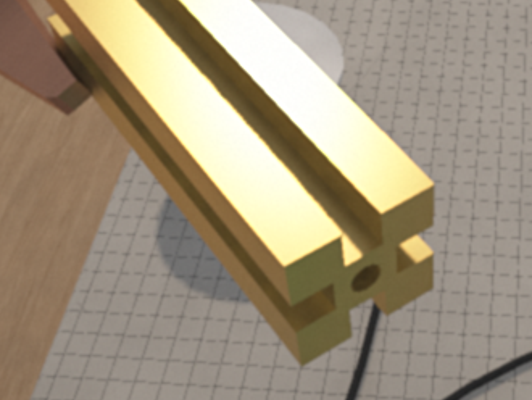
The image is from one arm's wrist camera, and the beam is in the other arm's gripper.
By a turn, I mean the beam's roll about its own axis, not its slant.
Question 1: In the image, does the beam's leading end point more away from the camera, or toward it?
Toward
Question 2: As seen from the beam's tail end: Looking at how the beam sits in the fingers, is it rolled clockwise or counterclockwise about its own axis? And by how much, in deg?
24° counterclockwise
